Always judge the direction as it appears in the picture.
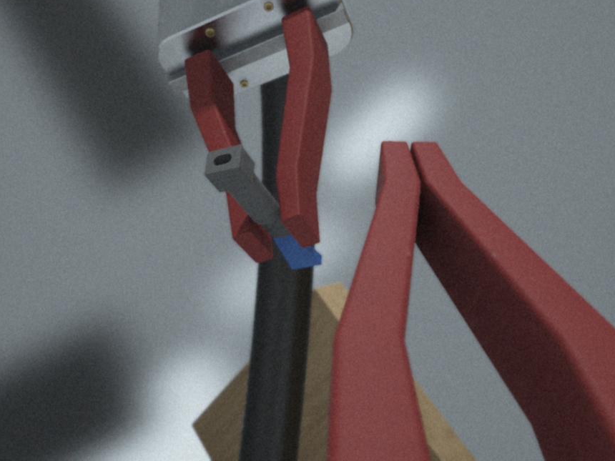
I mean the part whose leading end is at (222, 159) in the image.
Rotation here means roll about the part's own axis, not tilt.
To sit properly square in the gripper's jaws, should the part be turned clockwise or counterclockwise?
Counterclockwise

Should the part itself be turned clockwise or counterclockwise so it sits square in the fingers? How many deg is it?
Counterclockwise, 10°
